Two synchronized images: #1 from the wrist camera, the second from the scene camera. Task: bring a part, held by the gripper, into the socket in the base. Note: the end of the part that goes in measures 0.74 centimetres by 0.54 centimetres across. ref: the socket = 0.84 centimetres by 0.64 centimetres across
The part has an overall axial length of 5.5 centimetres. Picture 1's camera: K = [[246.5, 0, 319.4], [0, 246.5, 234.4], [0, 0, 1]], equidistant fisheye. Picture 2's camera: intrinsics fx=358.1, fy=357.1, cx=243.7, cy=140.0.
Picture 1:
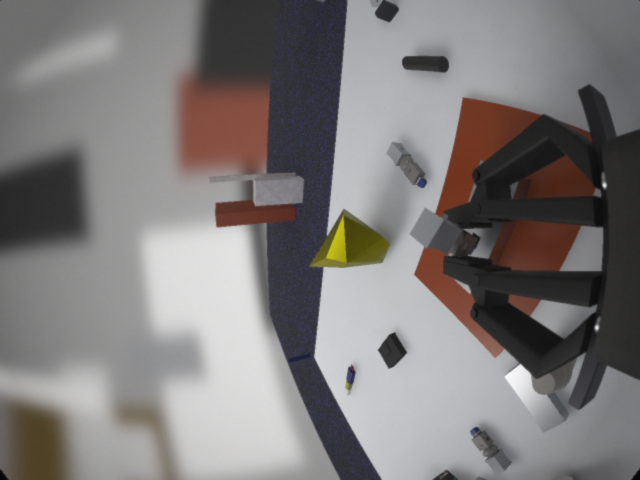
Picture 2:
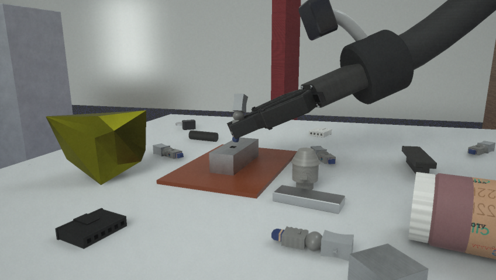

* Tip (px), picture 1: [472, 248]
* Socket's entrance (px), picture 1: [474, 240]
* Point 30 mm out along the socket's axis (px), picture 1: [446, 247]
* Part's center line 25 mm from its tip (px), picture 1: [455, 240]
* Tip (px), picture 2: [235, 142]
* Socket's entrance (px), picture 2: [233, 146]
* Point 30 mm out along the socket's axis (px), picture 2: [232, 121]
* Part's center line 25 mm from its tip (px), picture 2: [238, 120]
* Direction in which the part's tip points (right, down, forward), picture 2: [-0.12, 0.99, -0.09]
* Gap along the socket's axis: 6.7 mm
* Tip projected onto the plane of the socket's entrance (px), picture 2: [235, 147]
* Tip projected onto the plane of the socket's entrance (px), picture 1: [477, 246]
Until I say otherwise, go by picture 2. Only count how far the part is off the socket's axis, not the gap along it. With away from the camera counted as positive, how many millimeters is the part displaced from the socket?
-3.5 mm
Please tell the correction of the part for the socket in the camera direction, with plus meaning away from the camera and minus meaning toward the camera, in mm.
+3.5 mm
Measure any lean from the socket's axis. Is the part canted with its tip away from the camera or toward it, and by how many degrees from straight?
Tip toward the camera, 19°
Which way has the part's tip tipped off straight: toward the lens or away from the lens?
Toward the lens, by 19°.
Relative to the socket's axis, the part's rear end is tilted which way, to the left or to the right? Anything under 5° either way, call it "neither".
Right
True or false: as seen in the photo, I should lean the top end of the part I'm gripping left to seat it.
True
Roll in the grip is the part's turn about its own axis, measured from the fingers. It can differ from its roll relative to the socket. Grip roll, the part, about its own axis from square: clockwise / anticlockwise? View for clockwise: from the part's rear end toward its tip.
Clockwise
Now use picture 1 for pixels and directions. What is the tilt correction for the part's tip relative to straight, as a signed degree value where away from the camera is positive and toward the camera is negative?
-14°
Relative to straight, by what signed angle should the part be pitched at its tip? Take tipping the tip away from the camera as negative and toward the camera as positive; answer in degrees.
+14°
